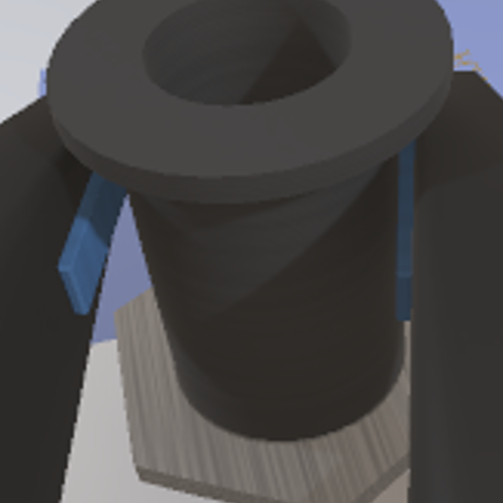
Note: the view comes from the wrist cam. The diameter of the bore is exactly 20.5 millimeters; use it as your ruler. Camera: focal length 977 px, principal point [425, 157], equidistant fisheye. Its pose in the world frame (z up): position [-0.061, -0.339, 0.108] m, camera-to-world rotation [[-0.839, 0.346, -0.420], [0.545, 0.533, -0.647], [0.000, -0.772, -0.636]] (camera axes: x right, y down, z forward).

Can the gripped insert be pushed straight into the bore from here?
Yes. It's lined up and straight, so guide it straight in.

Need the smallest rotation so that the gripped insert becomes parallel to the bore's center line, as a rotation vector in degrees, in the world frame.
[0, 0, 0]

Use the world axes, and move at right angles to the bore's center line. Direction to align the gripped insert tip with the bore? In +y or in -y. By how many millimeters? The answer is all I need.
0.1 mm +y

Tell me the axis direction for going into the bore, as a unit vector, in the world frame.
[0.00, 0.00, -1.00]
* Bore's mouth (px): [289, 347]
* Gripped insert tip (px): [289, 345]
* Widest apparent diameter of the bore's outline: 231 px
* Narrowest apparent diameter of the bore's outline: 178 px
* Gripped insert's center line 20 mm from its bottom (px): [263, 171]
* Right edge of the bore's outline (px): [403, 329]
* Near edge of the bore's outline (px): [304, 442]
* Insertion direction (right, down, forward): [0.00, 0.77, 0.64]
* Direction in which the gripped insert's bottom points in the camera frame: [0.00, 0.77, 0.64]

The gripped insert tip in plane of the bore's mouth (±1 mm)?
Yes
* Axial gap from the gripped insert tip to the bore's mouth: 0.2 mm
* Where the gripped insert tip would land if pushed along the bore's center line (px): [289, 346]
